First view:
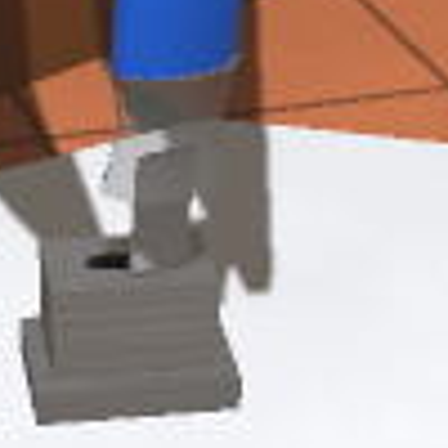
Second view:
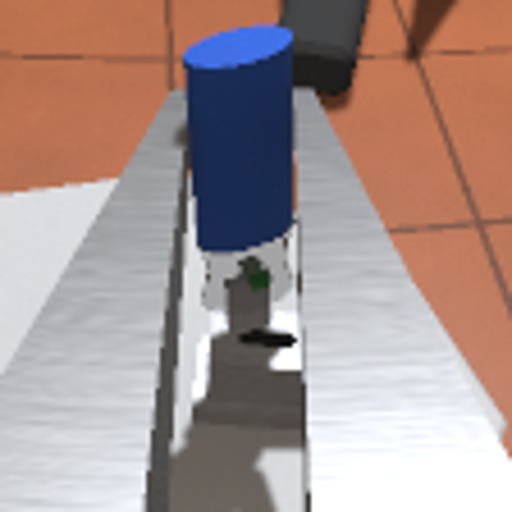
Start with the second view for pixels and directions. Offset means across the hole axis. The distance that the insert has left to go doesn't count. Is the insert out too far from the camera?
Yes
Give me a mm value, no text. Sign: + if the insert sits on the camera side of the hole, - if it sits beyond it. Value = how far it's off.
-1.6
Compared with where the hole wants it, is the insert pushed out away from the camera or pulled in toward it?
Pushed out
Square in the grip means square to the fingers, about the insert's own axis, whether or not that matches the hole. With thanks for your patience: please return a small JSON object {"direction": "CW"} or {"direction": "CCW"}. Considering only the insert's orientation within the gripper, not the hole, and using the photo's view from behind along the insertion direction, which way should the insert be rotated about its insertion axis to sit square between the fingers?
{"direction": "CW"}
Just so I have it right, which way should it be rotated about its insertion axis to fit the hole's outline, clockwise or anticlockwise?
Clockwise
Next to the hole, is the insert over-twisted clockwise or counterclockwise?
counterclockwise
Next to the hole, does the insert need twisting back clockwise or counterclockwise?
clockwise
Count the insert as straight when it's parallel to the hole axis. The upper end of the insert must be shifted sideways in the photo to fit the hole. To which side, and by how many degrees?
Right, 4°
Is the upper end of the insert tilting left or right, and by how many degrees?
Left, 4 degrees
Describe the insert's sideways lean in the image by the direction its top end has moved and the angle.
Left, 4°
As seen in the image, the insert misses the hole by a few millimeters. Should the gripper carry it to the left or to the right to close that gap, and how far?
To the right, 2.8 mm
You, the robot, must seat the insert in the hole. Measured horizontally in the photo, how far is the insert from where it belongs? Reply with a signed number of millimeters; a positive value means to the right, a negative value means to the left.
-2.8 mm
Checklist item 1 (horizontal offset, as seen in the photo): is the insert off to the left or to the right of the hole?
Left
